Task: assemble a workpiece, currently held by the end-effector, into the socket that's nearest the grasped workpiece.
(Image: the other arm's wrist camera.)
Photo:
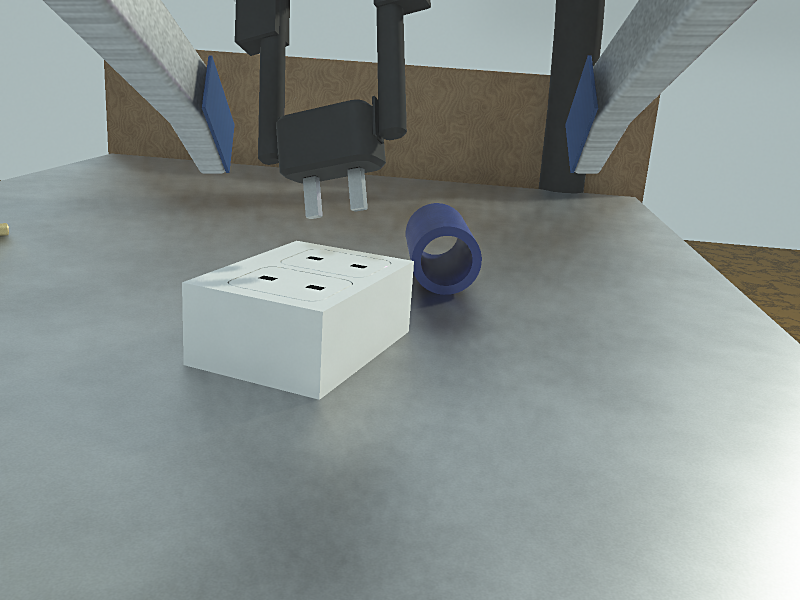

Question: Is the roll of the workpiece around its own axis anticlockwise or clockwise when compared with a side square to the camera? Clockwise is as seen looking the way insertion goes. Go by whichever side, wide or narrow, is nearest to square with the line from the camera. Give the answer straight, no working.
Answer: clockwise
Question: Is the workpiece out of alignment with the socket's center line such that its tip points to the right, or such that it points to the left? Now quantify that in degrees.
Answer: right, 7 degrees
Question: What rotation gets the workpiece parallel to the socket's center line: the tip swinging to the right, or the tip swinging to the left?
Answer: left
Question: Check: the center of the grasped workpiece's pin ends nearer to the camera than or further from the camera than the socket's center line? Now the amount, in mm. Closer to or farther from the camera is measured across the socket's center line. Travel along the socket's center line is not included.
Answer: further, 1 mm
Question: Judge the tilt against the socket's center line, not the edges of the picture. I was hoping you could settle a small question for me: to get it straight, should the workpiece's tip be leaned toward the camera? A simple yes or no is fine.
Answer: No
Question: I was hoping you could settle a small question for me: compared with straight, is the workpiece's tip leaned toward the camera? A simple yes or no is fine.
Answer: Yes
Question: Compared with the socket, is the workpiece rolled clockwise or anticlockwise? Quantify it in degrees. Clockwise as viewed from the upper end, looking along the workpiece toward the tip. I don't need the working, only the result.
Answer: anticlockwise, 2 degrees
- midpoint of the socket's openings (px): (336, 262)
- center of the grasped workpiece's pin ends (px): (336, 214)
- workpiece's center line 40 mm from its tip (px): (329, 125)
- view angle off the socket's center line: 75 degrees
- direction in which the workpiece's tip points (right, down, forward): [0.09, 0.99, -0.08]
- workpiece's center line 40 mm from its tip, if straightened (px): (340, 120)
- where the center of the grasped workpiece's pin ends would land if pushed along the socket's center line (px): (334, 261)
